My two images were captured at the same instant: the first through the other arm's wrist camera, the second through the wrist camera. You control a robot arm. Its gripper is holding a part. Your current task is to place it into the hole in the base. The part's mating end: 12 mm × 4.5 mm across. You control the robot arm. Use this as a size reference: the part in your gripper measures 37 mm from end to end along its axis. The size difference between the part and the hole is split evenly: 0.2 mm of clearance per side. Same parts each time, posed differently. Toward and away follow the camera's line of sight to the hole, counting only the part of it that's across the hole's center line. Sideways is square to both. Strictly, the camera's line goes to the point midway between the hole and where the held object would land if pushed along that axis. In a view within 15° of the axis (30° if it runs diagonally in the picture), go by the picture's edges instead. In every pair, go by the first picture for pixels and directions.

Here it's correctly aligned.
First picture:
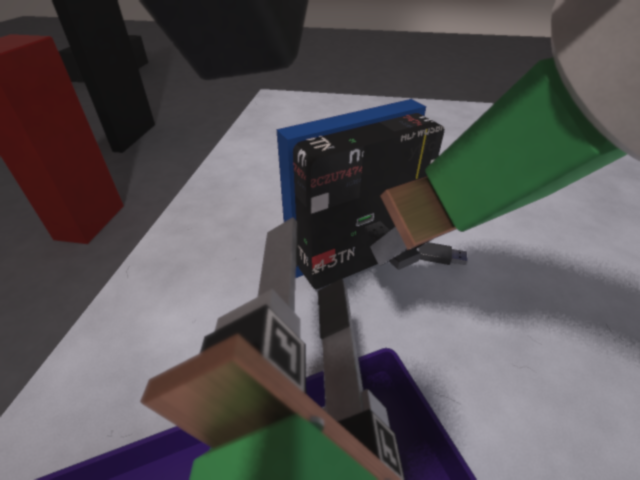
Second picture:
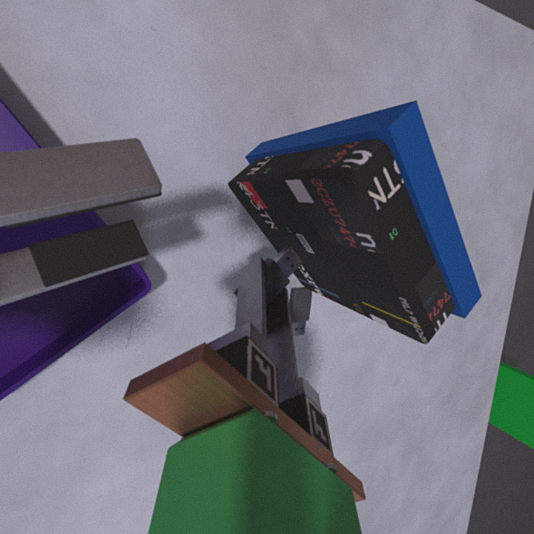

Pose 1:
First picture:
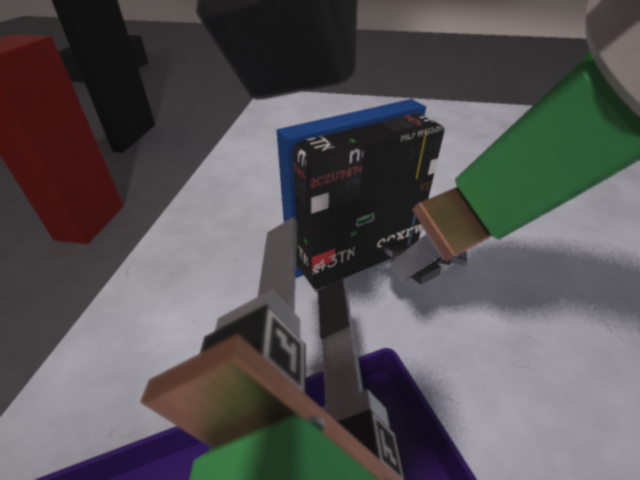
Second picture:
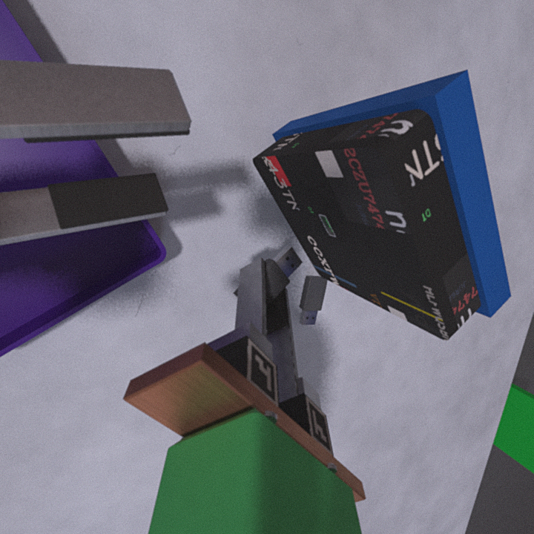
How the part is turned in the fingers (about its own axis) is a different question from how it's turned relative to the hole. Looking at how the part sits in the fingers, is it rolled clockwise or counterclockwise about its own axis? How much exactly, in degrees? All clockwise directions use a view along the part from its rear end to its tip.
0°
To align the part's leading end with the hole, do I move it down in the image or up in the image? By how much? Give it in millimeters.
up, 1 mm
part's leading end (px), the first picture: (388, 243)
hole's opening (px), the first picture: (365, 219)
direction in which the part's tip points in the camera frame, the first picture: [-0.54, -0.50, 0.68]
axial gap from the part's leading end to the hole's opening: 20 mm

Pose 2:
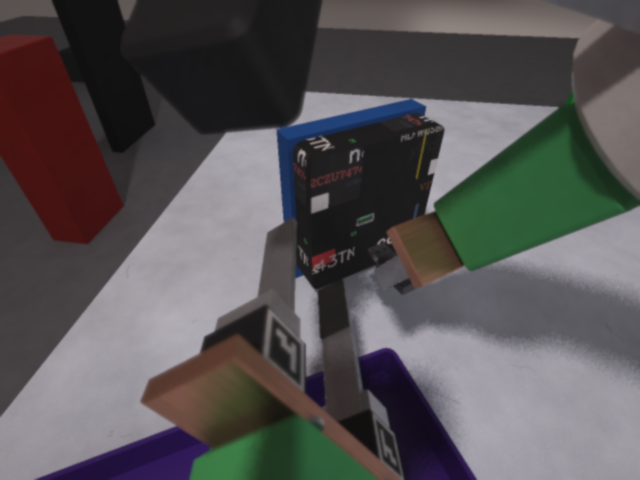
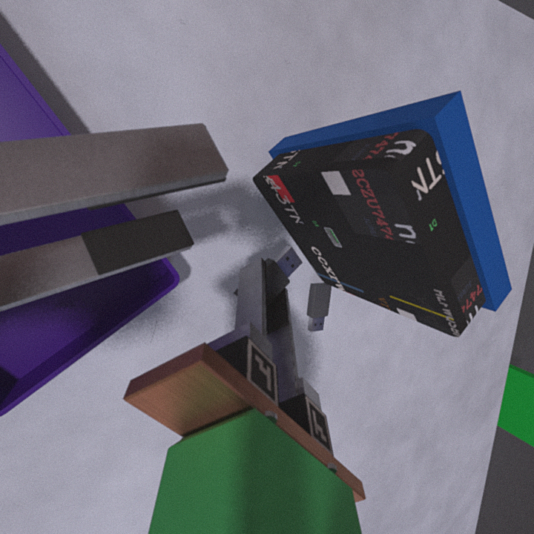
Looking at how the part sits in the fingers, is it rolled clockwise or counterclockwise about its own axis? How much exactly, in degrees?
clockwise, 1°
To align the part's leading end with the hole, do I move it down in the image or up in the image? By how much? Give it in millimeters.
up, 8 mm
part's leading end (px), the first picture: (375, 247)
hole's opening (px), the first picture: (365, 219)
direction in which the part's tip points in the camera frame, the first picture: [-0.49, -0.58, 0.66]
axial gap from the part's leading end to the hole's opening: 20 mm

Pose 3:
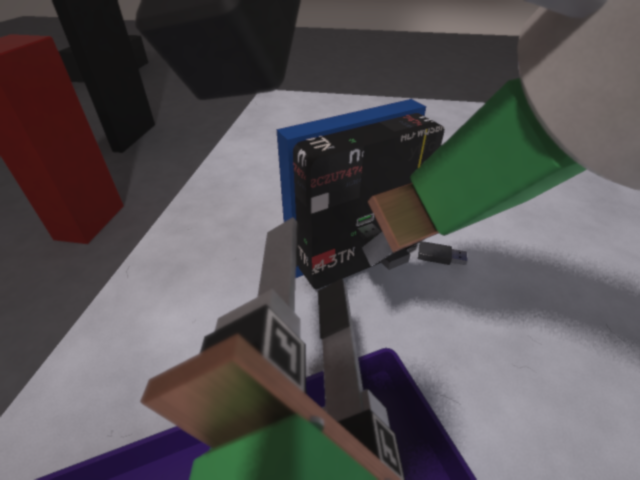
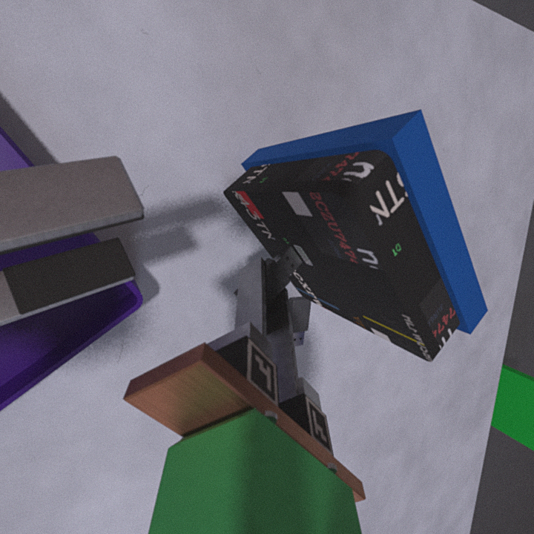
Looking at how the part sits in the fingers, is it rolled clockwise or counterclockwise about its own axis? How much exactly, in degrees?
clockwise, 1°
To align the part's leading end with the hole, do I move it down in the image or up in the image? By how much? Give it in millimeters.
up, 4 mm
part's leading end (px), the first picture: (364, 228)
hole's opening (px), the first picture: (365, 219)
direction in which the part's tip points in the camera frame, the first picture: [-0.49, -0.57, 0.66]
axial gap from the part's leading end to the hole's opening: 1 mm

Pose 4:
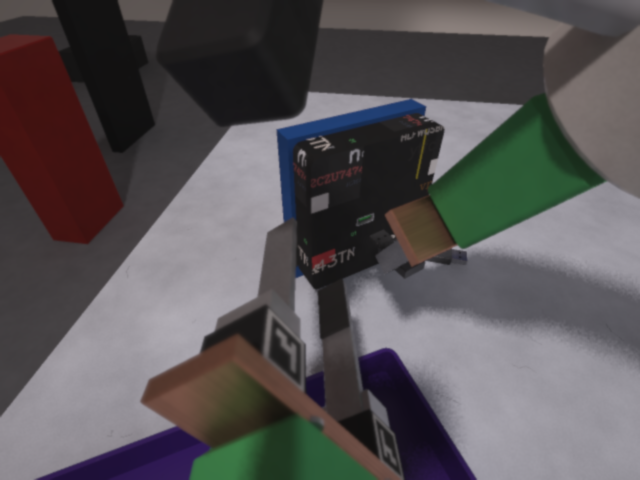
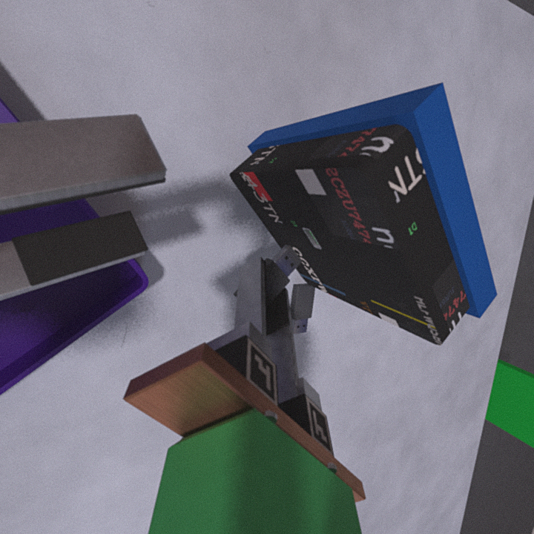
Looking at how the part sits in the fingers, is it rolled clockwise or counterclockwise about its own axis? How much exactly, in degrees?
0°
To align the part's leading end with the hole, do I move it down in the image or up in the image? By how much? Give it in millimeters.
up, 2 mm
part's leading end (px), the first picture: (376, 234)
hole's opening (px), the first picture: (365, 219)
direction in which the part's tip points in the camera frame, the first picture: [-0.53, -0.58, 0.62]
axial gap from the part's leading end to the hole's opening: 9 mm

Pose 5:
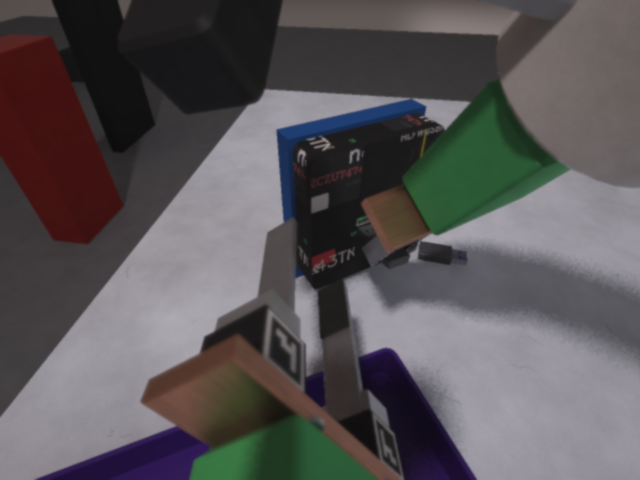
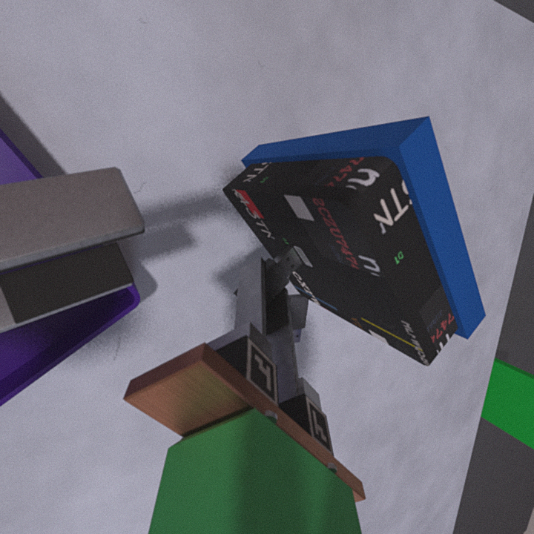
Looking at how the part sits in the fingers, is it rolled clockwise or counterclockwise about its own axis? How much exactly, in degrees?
clockwise, 8°
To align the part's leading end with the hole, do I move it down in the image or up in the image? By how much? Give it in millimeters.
up, 4 mm
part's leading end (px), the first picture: (364, 228)
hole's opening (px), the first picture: (365, 219)
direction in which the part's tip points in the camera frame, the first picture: [-0.49, -0.58, 0.66]
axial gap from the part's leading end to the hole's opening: 0 mm
